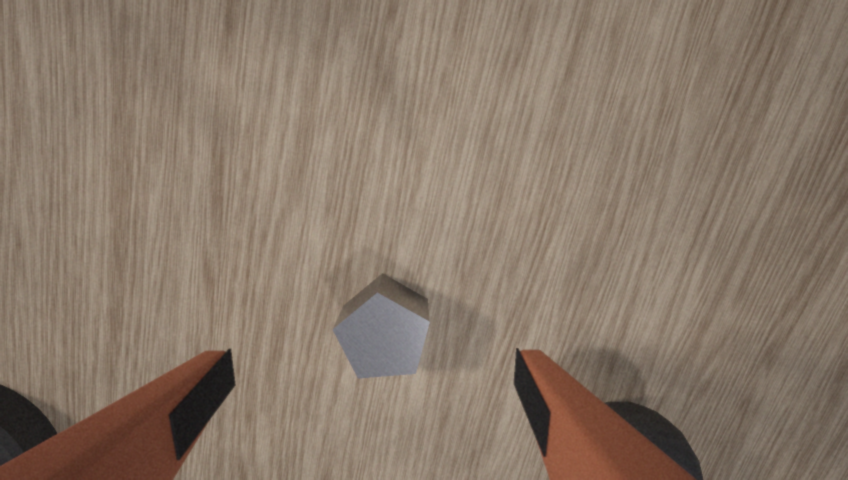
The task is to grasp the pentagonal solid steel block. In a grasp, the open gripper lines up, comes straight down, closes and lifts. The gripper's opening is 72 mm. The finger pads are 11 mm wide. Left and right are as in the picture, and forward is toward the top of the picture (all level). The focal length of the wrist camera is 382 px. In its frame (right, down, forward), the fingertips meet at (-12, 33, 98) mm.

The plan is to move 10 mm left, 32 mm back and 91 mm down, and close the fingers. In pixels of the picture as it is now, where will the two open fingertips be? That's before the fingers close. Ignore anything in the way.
(304, 321) and (447, 321)

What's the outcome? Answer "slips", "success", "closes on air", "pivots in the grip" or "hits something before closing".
success
